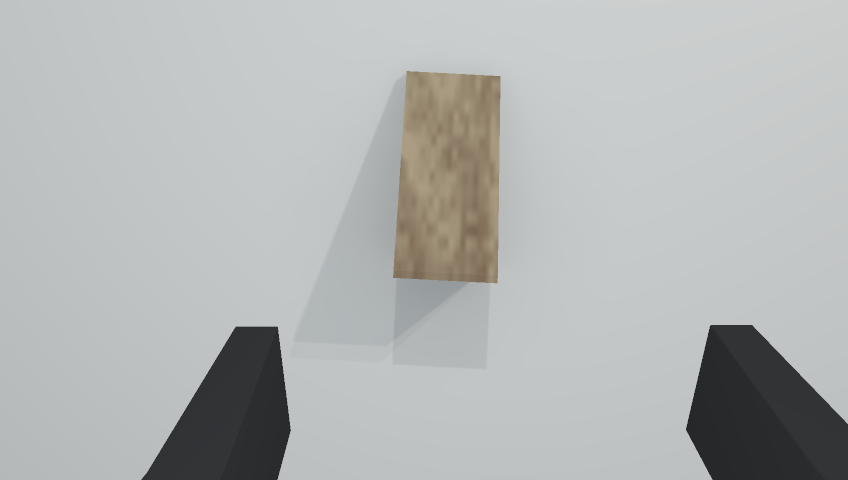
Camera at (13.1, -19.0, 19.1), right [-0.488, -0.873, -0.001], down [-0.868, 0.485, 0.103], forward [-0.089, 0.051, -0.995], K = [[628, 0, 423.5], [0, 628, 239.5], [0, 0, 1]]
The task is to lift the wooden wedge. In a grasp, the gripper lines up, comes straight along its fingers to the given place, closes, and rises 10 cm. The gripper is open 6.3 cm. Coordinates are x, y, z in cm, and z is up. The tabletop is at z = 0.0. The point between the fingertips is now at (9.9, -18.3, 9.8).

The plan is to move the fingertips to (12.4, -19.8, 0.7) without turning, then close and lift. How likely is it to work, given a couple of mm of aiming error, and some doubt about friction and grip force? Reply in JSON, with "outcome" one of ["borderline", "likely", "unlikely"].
{"outcome": "likely"}

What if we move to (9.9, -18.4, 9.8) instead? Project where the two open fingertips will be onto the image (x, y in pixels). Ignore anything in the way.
(288, 378) and (701, 377)

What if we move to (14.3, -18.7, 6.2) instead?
(229, 134) and (538, 133)

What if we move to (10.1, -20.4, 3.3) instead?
(407, 251) and (655, 250)

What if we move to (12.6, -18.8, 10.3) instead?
(207, 218) and (656, 217)

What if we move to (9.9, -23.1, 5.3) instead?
(518, 210) and (804, 209)

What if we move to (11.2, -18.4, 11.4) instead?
(208, 338) and (711, 337)

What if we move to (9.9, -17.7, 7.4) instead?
(286, 354) and (614, 353)
